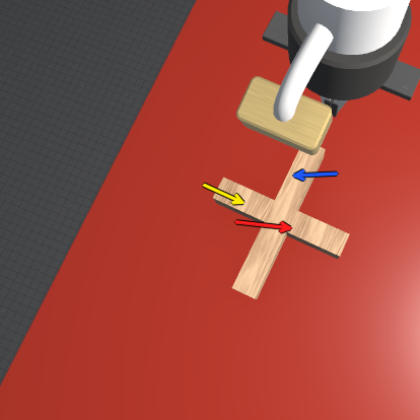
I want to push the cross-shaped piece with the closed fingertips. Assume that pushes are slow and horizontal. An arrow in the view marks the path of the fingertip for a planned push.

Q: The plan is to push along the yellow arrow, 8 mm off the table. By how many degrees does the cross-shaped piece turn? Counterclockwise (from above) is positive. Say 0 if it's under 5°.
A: 0
